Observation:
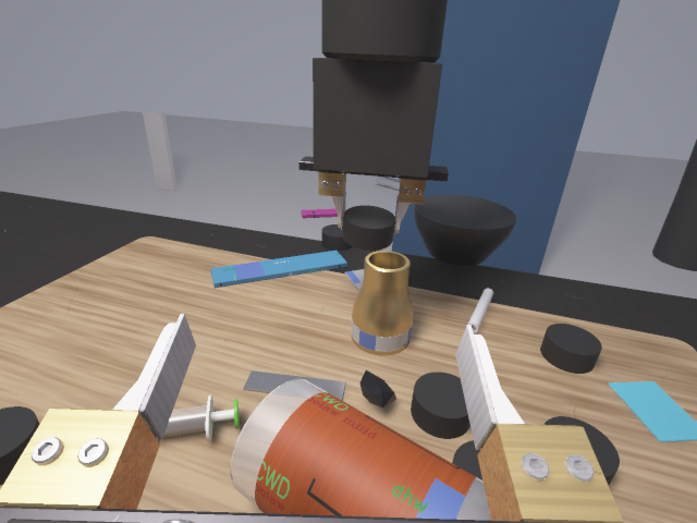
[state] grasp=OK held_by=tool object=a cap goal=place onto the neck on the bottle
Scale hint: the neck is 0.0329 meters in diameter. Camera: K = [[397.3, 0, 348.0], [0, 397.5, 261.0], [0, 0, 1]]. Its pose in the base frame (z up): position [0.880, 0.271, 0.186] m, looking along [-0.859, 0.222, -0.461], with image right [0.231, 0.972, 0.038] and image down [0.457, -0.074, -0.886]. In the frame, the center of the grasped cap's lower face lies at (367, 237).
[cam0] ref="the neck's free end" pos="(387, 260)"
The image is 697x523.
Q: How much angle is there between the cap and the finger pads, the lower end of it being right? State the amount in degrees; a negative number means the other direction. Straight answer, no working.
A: -3

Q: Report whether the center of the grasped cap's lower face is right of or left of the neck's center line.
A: left

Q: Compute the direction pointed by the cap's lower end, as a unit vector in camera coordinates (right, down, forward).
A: [-0.08, 0.84, 0.54]

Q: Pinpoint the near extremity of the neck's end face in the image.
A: (387, 270)

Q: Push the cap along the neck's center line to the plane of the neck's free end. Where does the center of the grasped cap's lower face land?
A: (366, 250)

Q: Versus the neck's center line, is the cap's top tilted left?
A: no

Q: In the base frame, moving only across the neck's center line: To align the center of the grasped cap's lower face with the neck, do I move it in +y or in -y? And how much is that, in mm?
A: +y, 10.5 mm

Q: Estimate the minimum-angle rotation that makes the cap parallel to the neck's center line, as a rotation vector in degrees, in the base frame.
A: [1, -5, 0]

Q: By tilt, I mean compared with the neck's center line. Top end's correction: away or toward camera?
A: away

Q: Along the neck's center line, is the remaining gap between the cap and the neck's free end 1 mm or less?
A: no

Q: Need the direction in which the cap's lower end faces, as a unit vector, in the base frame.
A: [-0.09, -0.02, -1.00]

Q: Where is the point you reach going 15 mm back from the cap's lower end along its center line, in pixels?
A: (369, 219)

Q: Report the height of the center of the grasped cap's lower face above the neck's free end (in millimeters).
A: 10.5 mm

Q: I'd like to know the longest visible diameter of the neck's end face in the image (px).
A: 44 px

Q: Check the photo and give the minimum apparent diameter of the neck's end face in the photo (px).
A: 20 px

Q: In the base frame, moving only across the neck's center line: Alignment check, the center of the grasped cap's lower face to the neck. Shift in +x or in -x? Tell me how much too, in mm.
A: +x, 18.1 mm

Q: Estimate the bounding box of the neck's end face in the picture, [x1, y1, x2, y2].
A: [365, 250, 409, 270]

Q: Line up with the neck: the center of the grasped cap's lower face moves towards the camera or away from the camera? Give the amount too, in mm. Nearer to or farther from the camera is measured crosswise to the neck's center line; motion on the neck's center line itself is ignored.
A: towards, 13.7 mm

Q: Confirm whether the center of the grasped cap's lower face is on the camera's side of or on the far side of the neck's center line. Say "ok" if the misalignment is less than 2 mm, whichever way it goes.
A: far side

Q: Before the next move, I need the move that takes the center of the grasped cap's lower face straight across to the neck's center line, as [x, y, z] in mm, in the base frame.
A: [18.1, 10.5, 0.0]
